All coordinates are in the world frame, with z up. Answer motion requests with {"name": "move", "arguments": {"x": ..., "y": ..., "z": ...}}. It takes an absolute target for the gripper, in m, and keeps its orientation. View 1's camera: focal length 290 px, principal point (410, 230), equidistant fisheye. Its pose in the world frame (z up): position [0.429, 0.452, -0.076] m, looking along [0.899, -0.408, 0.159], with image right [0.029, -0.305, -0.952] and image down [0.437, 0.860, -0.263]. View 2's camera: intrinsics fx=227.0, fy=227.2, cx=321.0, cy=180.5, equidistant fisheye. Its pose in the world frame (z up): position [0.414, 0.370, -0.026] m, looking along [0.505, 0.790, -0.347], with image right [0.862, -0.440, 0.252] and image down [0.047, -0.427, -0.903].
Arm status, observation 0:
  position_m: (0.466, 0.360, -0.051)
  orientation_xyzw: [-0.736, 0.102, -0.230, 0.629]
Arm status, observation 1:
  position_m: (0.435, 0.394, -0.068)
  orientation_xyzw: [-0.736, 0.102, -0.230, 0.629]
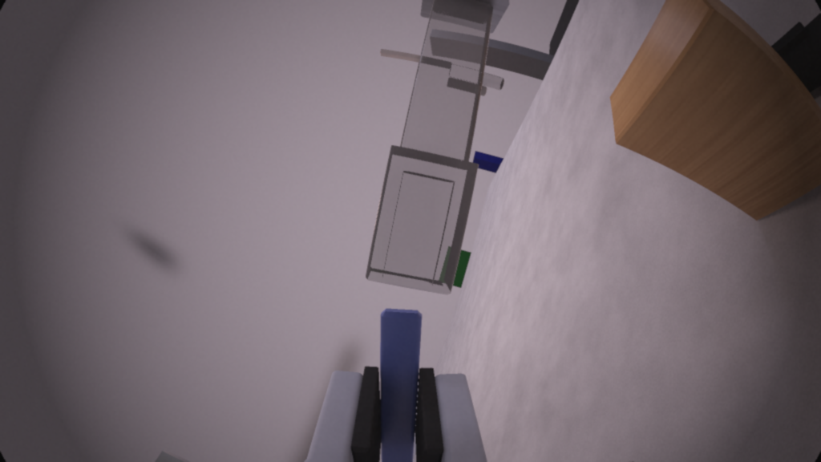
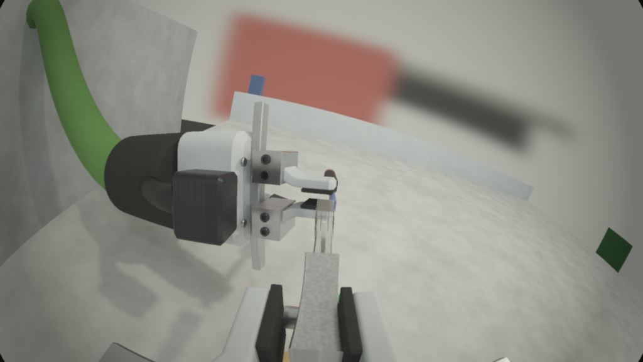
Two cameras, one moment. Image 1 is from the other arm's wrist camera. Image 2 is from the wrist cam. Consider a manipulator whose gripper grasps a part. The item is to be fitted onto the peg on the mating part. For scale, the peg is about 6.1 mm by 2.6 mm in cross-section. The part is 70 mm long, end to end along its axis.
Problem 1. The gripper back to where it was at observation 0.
{"name": "move", "arguments": {"x": 0.466, "y": 0.360, "z": -0.051}}

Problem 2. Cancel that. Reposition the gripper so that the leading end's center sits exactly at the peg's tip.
{"name": "move", "arguments": {"x": 0.441, "y": 0.397, "z": -0.068}}
